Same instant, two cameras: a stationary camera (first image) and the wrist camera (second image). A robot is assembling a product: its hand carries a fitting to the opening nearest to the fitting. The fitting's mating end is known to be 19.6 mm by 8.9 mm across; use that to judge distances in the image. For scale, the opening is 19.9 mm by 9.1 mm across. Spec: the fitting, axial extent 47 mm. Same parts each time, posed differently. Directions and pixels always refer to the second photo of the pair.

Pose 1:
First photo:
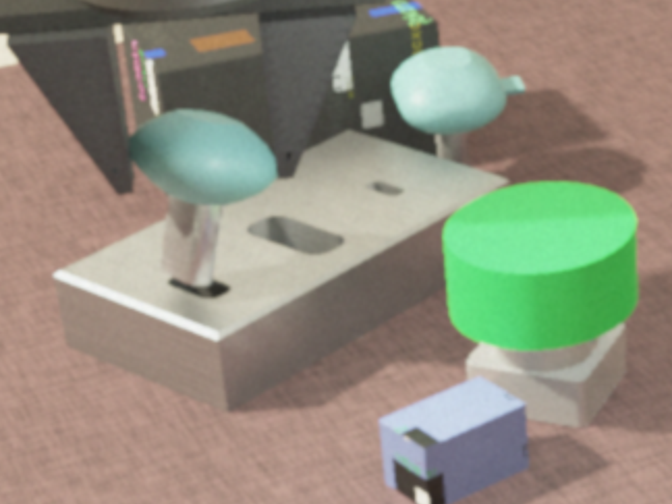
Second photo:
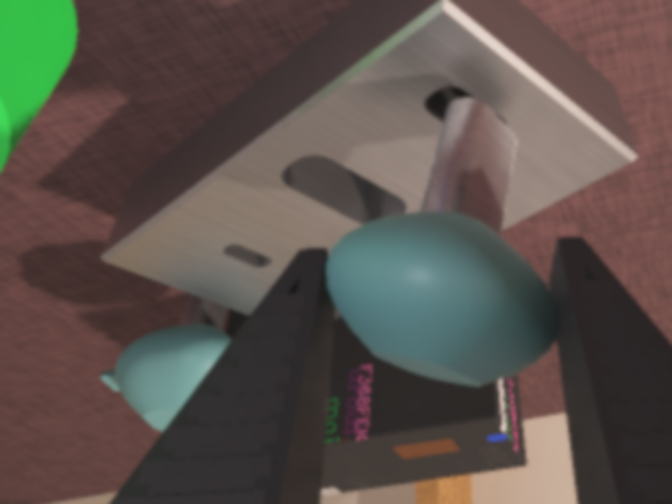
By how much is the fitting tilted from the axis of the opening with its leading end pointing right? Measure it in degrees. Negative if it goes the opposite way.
17

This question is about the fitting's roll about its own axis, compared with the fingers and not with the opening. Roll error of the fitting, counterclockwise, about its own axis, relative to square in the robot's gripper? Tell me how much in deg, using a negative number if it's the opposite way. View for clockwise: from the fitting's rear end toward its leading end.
33

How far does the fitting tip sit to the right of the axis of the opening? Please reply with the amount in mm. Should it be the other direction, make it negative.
3.8

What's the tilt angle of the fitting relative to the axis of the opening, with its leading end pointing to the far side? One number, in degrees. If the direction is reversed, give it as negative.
-13

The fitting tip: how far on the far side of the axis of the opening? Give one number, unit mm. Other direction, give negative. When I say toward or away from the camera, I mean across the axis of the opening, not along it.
-3.8

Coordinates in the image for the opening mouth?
(466, 115)

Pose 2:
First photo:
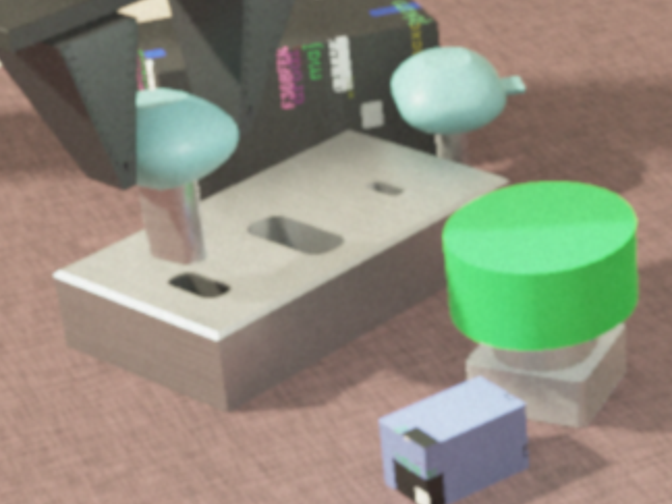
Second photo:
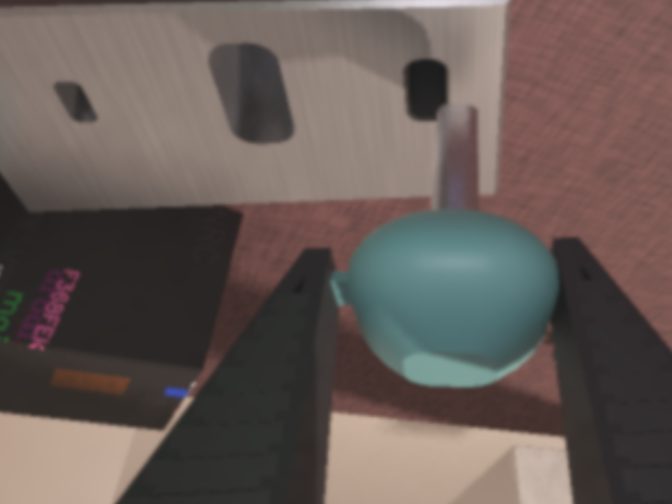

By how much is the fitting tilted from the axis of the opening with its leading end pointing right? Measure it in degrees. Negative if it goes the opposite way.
4

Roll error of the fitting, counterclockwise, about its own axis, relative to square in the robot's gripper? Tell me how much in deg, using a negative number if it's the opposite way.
0

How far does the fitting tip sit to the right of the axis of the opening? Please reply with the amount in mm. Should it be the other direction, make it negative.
6.9

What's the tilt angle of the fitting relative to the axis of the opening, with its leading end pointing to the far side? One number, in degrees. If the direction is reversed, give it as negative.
-6

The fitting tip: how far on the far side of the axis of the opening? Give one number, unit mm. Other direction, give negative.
-1.2

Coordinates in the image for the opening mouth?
(426, 91)

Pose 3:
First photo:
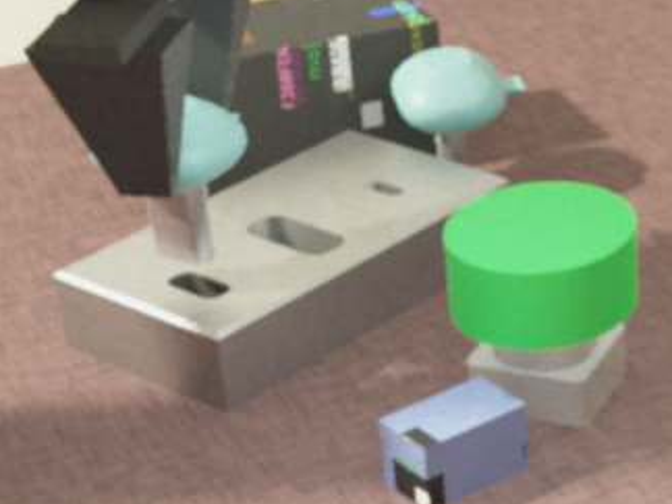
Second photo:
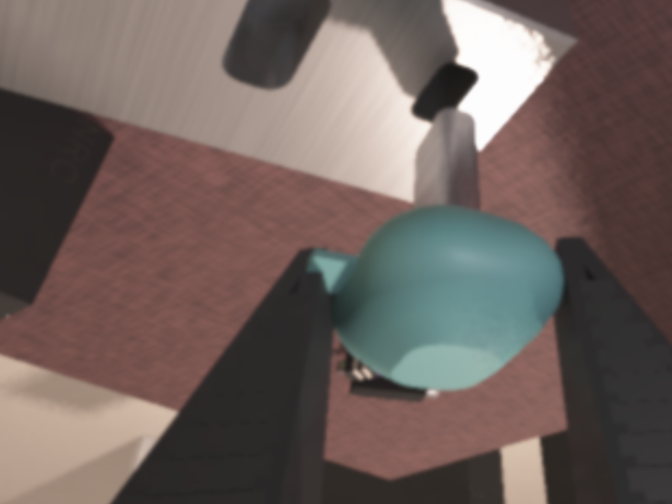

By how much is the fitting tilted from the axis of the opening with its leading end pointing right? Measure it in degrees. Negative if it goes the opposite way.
1

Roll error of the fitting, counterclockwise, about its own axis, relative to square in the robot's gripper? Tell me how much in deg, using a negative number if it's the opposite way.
-23

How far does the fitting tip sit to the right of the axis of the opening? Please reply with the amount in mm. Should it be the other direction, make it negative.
0.0

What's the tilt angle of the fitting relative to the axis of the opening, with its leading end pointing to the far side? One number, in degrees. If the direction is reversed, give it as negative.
-1

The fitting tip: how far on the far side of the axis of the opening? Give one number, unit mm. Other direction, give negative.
2.8

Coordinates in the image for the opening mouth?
(444, 94)

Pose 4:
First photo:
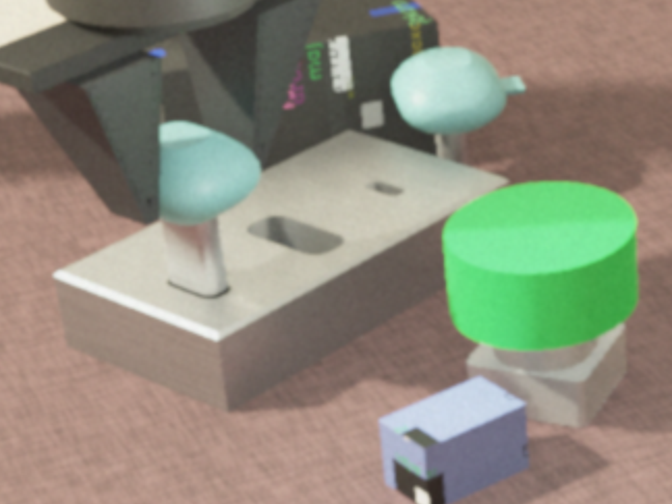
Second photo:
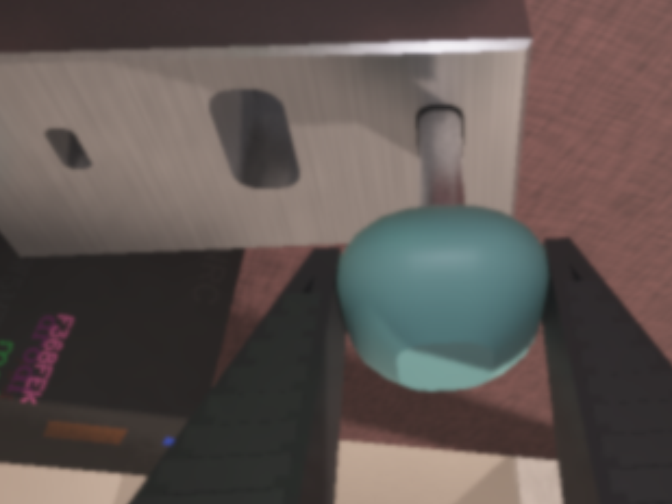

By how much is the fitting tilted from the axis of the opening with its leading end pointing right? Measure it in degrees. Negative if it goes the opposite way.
0

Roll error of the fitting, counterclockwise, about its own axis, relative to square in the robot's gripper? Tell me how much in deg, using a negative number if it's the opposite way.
0

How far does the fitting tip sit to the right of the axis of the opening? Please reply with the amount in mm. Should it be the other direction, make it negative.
0.0

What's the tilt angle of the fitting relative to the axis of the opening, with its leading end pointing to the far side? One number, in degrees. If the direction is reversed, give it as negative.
0

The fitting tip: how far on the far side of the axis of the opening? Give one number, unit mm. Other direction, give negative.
0.0

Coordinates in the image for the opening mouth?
(440, 136)

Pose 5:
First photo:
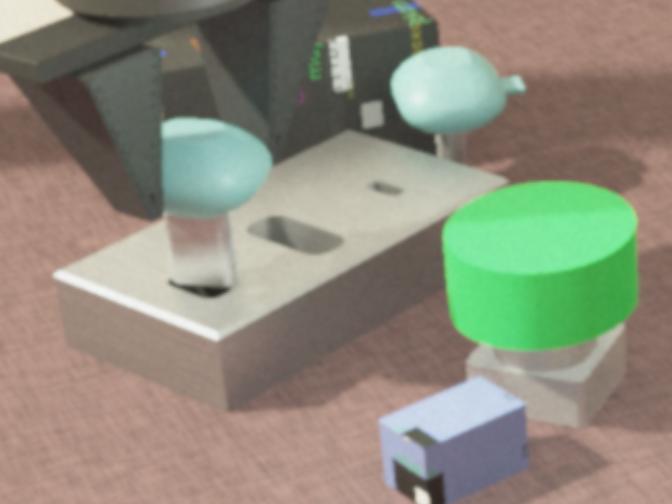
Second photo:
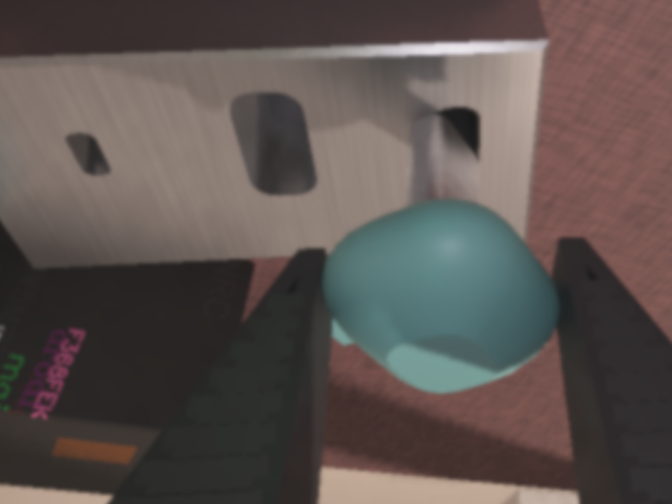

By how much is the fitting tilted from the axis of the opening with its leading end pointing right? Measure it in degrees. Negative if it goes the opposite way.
2

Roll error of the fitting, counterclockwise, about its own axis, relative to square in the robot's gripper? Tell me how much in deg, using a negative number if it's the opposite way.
28

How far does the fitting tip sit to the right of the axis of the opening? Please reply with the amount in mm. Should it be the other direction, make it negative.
-2.7

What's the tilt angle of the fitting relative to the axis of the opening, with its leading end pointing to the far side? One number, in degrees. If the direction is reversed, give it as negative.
1

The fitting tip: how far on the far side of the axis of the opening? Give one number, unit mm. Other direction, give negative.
0.1

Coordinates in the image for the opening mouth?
(456, 140)

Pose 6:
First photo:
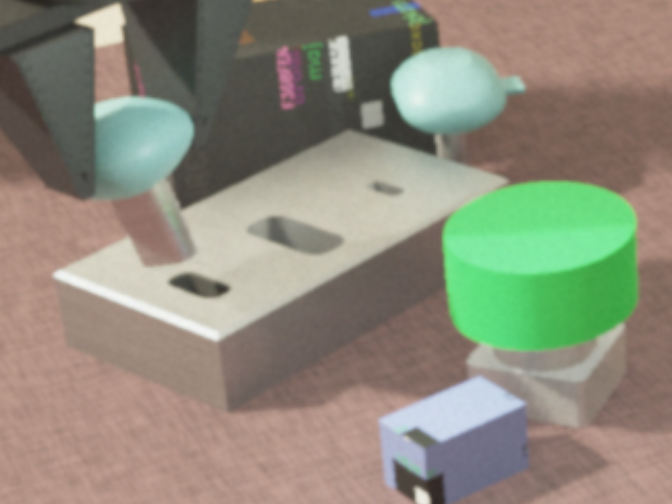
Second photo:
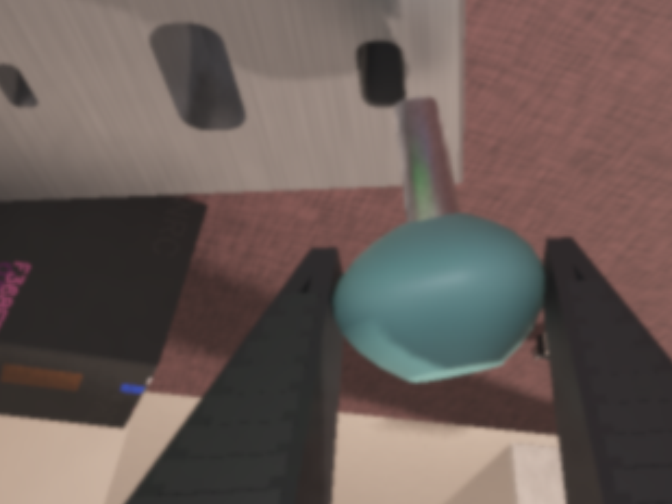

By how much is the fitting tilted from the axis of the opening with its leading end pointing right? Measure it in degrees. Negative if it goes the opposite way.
-9

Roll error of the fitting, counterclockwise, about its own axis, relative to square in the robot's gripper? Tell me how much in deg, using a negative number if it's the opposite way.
8

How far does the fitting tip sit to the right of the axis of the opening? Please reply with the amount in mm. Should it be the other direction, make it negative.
8.7

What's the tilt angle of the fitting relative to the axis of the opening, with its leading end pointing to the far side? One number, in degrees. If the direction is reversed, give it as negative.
-17

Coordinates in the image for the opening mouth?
(381, 75)
